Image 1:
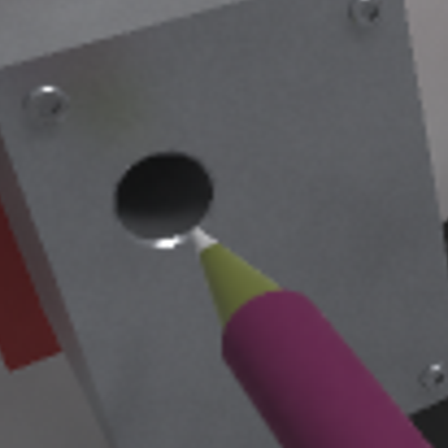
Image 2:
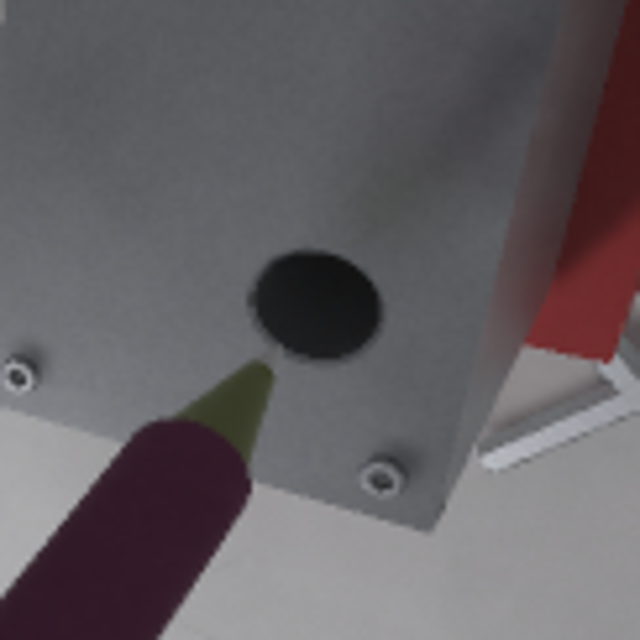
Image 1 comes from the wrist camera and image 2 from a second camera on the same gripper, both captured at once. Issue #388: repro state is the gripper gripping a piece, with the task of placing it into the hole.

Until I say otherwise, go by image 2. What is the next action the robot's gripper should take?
Shift the piece 1 mm right. Then push it straight in.
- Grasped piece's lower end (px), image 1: [196, 232]
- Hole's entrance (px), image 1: [166, 199]
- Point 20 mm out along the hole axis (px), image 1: [218, 272]
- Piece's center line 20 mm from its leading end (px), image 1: [254, 311]
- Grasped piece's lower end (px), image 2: [278, 348]
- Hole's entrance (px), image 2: [314, 308]
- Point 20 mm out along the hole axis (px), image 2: [251, 394]
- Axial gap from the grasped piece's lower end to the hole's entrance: 10 mm
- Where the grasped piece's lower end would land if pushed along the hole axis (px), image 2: [308, 306]
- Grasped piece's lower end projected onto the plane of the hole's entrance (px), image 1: [170, 198]
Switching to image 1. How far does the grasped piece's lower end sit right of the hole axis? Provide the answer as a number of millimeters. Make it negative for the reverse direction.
1
